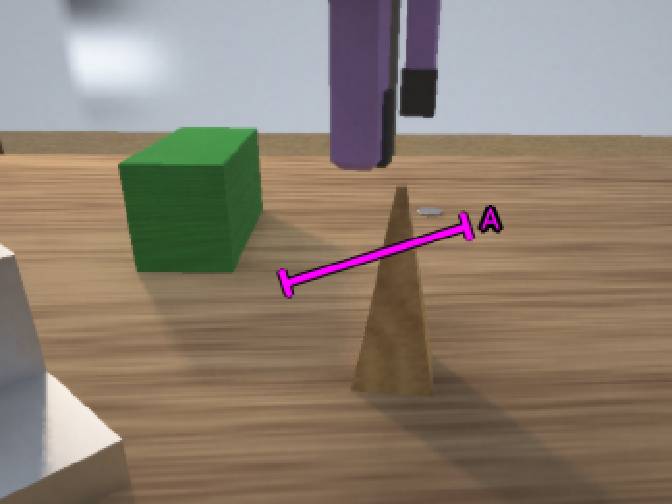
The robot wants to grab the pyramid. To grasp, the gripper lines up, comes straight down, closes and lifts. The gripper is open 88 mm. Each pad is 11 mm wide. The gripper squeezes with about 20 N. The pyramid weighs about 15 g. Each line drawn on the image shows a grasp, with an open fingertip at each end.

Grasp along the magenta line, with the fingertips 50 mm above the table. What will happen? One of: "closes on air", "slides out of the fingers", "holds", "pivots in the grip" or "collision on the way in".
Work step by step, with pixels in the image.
Open fingertips: (285, 283) and (466, 226)
Way in: clear.
The fingers overlap it by 23 mm from their tips.
Width at the pads: 16 mm
Once gripped, the pads press on it about 15° from head-on.
Weight: about 15 g
Center of mass: (395, 325), 1 mm horizontally from the middle of where it's gripped
The pads can hold that.
Answer: holds
